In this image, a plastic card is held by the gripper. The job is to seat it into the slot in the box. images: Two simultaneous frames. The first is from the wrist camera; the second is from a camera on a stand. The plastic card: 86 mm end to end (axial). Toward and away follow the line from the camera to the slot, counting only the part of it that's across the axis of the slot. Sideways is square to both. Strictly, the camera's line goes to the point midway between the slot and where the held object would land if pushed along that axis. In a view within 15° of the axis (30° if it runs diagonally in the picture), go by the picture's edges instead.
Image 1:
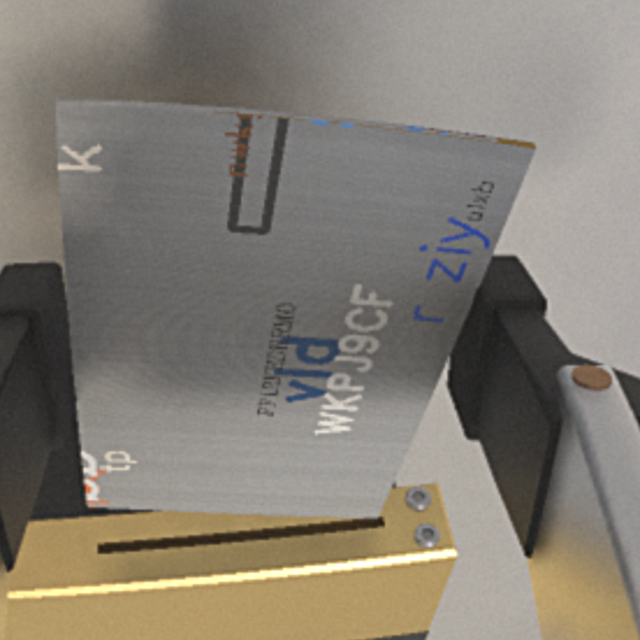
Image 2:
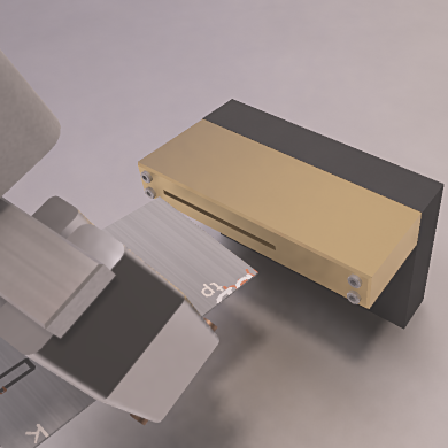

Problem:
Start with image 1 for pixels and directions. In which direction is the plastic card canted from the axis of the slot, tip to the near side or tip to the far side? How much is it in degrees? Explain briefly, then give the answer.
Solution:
If it were straight, the plastic card would be seen about 31° from end-on
It's seen about 30° from end-on
Its tail end leans 31 - 30 = 1° to the near side, so its tip points to the far side
Answer: 1 degree to the far side

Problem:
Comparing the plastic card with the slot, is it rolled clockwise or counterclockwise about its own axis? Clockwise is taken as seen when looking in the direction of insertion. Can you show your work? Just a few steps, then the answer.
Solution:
Across its tip, its midline runs from [95, 505] to [369, 516]
Matched to the slot, that would run from [95, 516] to [368, 506]
So it's rolled about 5° clockwise
Answer: Clockwise

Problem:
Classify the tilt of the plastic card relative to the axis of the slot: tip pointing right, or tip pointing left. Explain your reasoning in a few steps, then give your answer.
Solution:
Tip at [234, 512]
50 mm back along its center line: [265, 332]
If it were straight, that would be at [222, 324]
The difference has a component of 42.4 px right
At about 7.24 px/mm, that's 42.4 / 7.24 = 5.9 mm
Its tail end leans asin(5.9 / 50) = 7° that way, so its tip points left
Answer: Left

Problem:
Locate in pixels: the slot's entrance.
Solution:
[241, 536]

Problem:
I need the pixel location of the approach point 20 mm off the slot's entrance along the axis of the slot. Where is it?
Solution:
[238, 478]

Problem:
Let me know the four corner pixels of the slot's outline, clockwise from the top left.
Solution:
[97, 543], [383, 516], [385, 526], [97, 554]

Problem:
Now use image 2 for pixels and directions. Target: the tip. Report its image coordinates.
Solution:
[206, 233]

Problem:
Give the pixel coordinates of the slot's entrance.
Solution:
[216, 218]

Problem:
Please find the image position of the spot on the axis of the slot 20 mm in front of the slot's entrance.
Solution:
[178, 251]

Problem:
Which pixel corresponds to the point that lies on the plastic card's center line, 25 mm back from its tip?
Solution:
[149, 271]

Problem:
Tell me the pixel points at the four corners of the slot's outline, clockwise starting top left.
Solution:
[163, 189], [275, 246], [275, 250], [164, 193]

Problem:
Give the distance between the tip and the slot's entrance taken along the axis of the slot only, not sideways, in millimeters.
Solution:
6.9

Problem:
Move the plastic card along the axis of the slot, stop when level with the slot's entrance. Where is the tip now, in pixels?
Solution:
[219, 222]

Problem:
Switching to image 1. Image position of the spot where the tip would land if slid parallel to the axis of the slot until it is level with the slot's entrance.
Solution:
[235, 530]
